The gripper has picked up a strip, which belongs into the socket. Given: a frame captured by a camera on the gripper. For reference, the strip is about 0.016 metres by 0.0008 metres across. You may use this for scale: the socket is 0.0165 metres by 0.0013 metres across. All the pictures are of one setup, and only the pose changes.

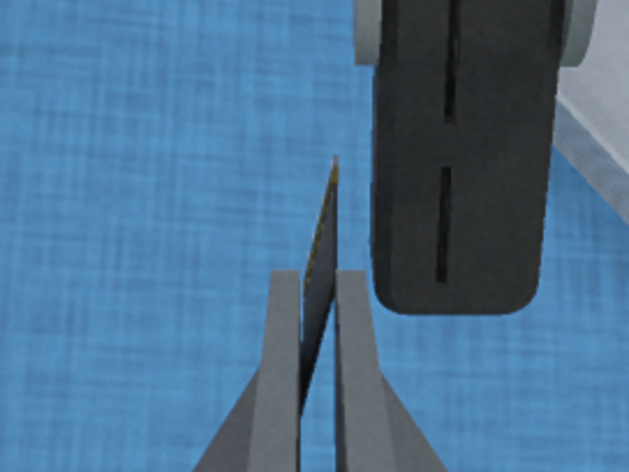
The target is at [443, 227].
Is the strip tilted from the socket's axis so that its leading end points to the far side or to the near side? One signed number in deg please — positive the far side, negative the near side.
0

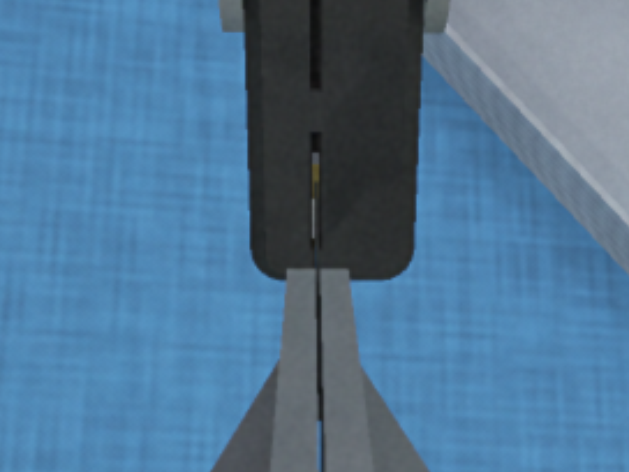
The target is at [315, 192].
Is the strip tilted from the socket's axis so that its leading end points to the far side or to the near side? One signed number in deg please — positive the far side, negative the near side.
0

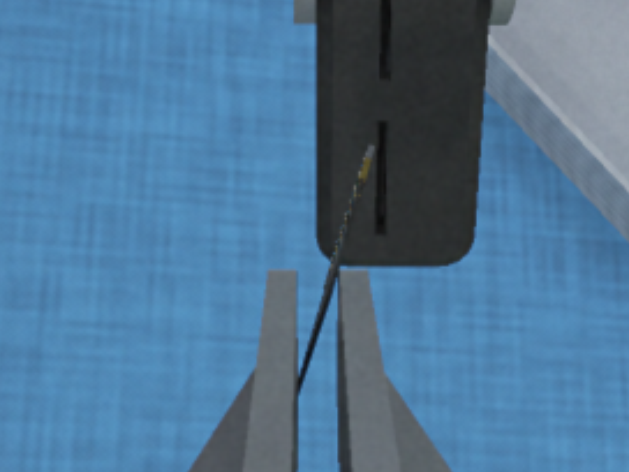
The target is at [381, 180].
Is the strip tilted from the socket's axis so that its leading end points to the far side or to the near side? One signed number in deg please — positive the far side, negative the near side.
-2

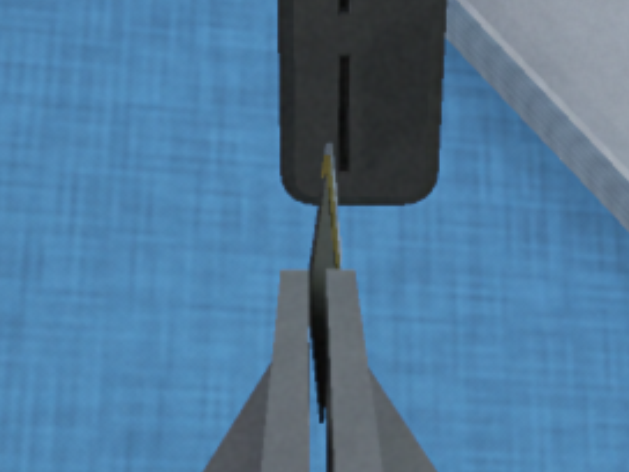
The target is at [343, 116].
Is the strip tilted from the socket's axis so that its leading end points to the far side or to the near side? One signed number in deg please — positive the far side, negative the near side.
-3

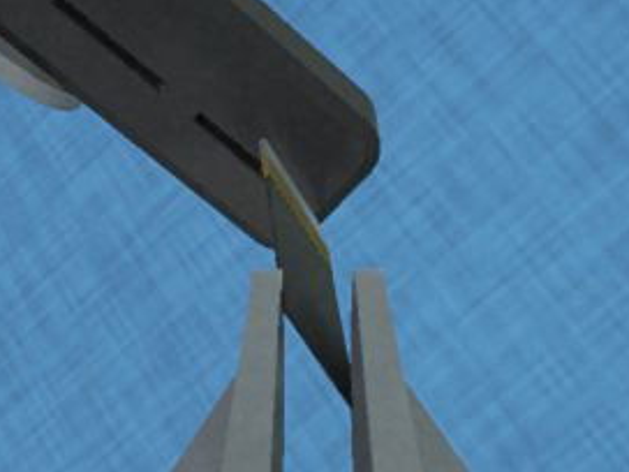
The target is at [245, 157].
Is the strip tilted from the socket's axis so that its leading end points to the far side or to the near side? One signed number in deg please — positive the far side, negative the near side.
-7

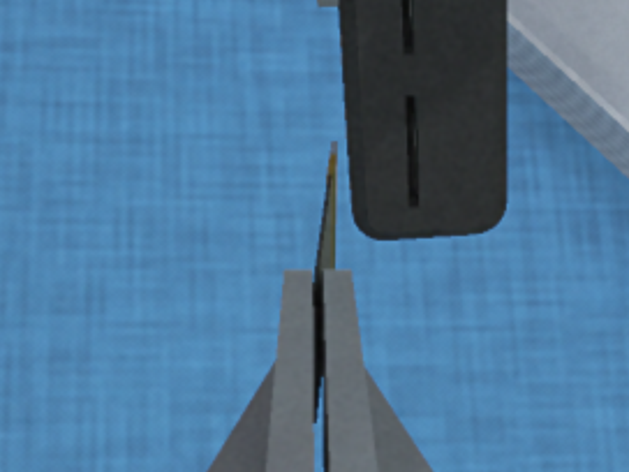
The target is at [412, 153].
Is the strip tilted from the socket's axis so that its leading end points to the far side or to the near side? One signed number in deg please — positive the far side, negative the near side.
-3

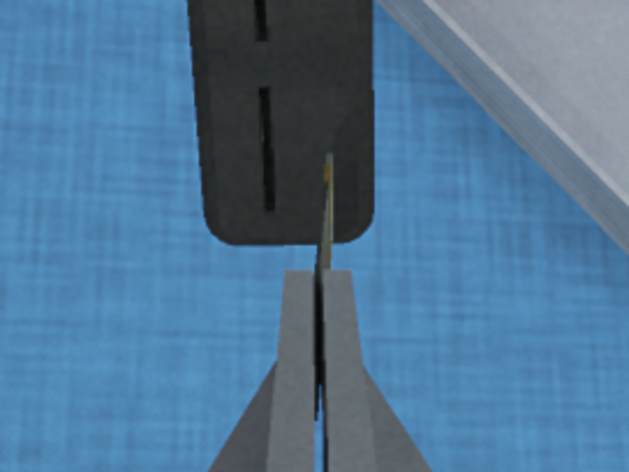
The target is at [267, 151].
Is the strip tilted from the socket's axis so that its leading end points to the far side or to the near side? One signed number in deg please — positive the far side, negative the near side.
0

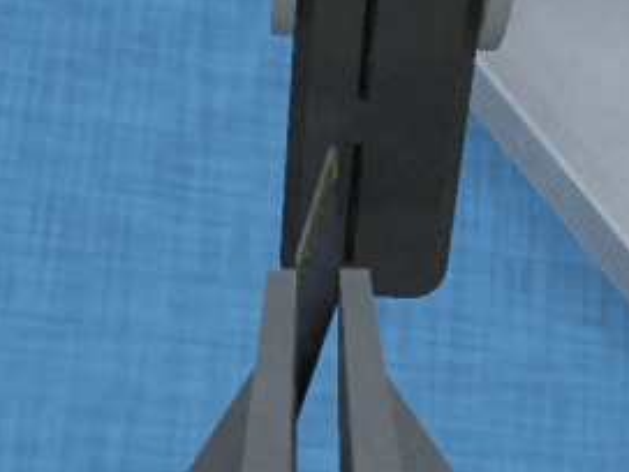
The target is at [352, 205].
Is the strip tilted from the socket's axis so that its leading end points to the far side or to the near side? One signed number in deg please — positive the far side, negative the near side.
-2
